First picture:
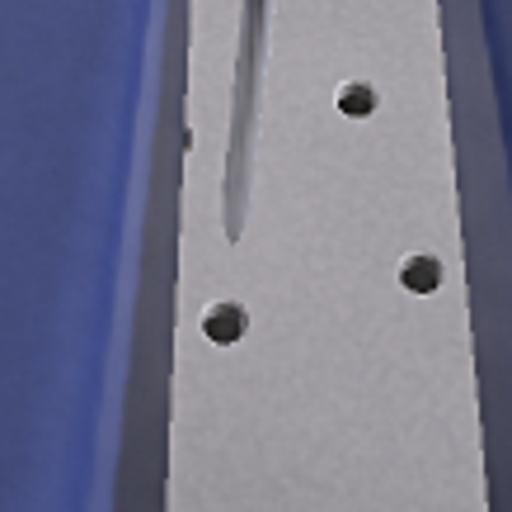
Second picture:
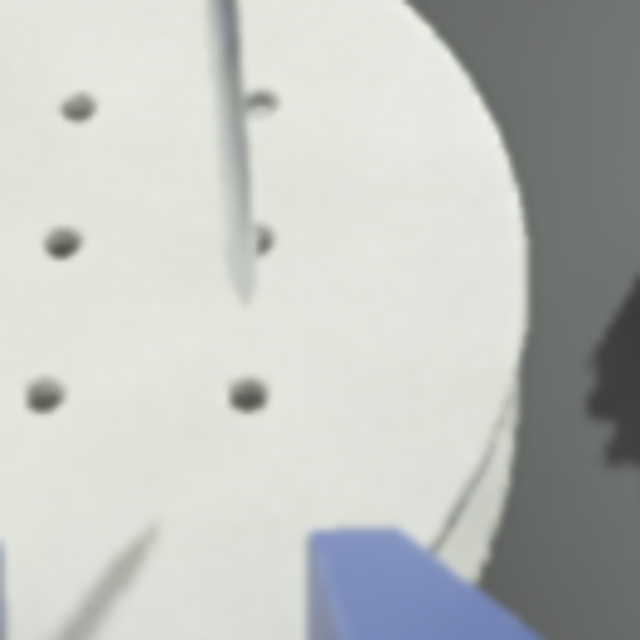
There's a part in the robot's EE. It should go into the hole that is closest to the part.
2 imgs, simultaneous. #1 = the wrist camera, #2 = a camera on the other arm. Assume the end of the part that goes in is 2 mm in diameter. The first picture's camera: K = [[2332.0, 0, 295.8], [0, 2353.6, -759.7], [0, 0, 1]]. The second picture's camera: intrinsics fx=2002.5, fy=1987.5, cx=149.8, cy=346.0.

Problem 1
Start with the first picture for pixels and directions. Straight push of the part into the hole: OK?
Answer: Yes. It's lined up and straight, so push it straight in.
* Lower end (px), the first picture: [232, 242]
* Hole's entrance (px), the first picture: [223, 321]
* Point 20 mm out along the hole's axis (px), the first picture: [242, 146]
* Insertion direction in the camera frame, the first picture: [-0.08, 0.82, 0.57]
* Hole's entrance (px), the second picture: [248, 394]
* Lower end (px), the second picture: [245, 306]
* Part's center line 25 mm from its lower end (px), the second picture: [223, 29]
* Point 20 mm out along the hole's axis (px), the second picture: [231, 204]
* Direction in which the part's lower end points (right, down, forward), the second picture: [0.09, 0.62, 0.78]
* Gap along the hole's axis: 9.9 mm
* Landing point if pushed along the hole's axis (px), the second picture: [253, 395]
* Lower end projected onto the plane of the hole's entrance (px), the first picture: [223, 326]
